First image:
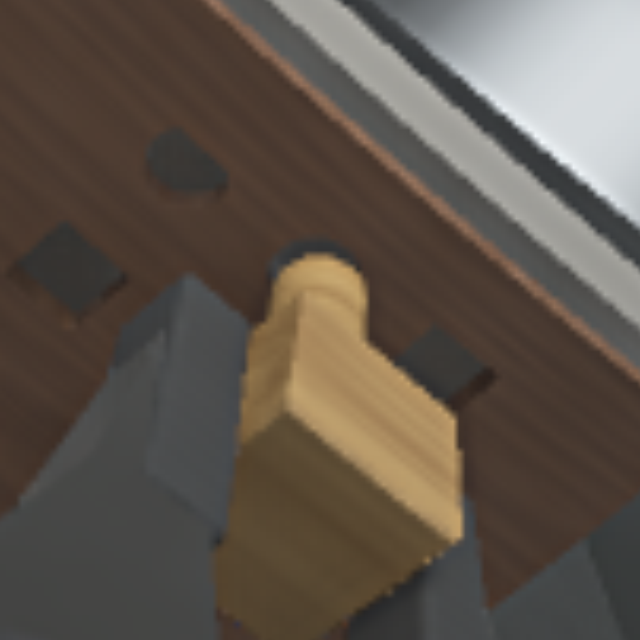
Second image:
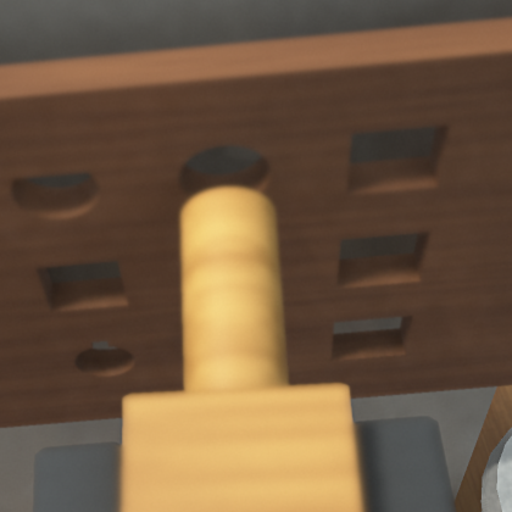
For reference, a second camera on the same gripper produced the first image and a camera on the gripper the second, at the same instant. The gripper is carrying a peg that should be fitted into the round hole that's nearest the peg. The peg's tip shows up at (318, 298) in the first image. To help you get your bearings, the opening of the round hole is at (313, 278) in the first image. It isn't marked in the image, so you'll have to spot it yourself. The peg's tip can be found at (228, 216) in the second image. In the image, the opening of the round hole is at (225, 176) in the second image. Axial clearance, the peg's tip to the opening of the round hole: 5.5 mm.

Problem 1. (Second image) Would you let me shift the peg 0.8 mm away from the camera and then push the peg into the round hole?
Not yet. Tilt the peg's back end 2° right, pivoting on its tip. Then make that move, and push it straight in.
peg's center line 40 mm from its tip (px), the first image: (288, 538)
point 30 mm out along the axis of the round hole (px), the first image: (308, 439)
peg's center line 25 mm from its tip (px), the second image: (240, 465)
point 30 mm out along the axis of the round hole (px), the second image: (252, 460)
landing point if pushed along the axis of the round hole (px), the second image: (223, 170)
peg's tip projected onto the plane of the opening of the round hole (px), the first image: (319, 272)
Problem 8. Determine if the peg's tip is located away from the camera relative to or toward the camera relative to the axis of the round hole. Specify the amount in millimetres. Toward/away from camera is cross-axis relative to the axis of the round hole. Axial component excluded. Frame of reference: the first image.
toward, 0.7 mm
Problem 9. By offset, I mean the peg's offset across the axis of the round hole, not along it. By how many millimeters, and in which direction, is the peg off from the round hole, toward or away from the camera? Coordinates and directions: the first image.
0.7 mm toward the camera
